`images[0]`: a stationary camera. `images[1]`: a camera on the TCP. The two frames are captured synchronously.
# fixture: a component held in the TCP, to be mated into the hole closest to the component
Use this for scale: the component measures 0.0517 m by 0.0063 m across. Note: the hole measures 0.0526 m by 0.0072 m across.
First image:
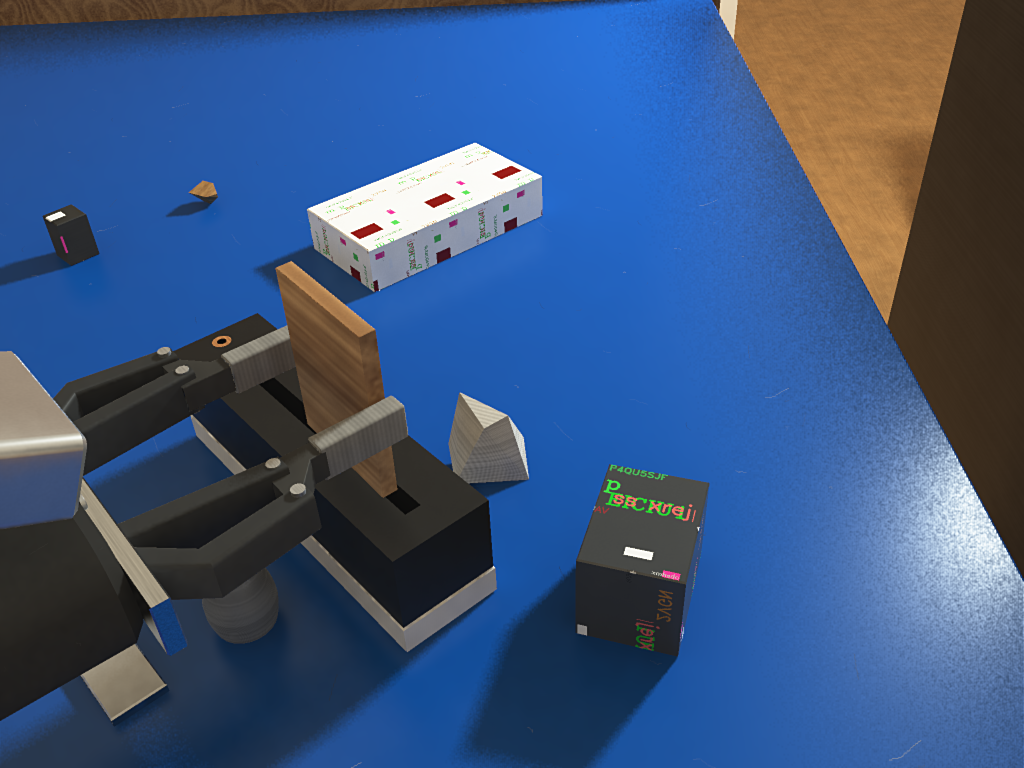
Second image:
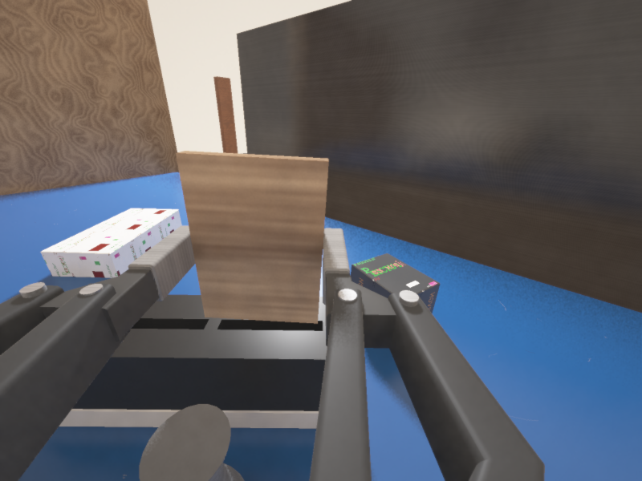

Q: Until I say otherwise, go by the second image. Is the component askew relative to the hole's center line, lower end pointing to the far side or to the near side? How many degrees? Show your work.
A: If it were straight, the component would be seen about 49° from end-on
It's seen about 48° from end-on
Its rear end leans 49 - 48 = 1° to the near side, so its lower end points to the far side
=> 1 deg to the far side
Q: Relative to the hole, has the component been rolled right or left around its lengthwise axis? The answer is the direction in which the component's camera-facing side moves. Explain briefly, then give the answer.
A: Across its lower end, its midline runs from (207, 312) to (317, 318)
Matched to the hole, that would run from (207, 313) to (317, 317)
So it's rolled about 2° left
=> Left
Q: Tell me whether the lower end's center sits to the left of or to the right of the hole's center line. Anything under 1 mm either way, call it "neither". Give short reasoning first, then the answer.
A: Lower end at (262, 315), hole at (271, 325)
Gap along the axis ≈ 11.4 mm
Pushed straight in, it lands at (264, 334)
Its miss has a component of 7.6 px left
Scale that way ≈ 2.06 px/mm
Offset = 7.6 / 2.06 = 3.7 mm
=> Left
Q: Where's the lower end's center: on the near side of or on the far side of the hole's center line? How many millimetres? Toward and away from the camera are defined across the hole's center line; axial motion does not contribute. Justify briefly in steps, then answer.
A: The second image: lower end at (262, 315), hole at (271, 325)
The first image: lower end at (351, 455), hole at (371, 473)
Let g be the gap along the axis, d the offset away from the second image's camera, and s the offset to the right in the second image
s ≈ -3.7 mm
In the second image it looks 4.6 mm out along the axis: 0.73 g + 0.69 d + 0.01 s = 4.6
In the first image it looks -6.5 mm across the axis (right is positive): 0.75 d + 0.66 s = -6.5
Solving: g = 11.5 mm, d = -5.4 mm
=> 5.4 mm to the near side
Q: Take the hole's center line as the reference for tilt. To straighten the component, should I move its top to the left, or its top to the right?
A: Top to the left
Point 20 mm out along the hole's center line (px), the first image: (365, 434)
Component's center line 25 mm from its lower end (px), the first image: (342, 405)
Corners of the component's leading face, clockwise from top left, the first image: (307, 424), (321, 417), (397, 489), (382, 498)
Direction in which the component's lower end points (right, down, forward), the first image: [0.02, 0.76, 0.65]
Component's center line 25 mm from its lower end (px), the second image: (260, 270)
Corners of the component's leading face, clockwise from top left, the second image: (210, 308), (317, 314), (317, 323), (204, 317)
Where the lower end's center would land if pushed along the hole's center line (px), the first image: (355, 477)
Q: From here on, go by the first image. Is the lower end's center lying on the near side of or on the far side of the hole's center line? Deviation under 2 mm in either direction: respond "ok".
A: ok
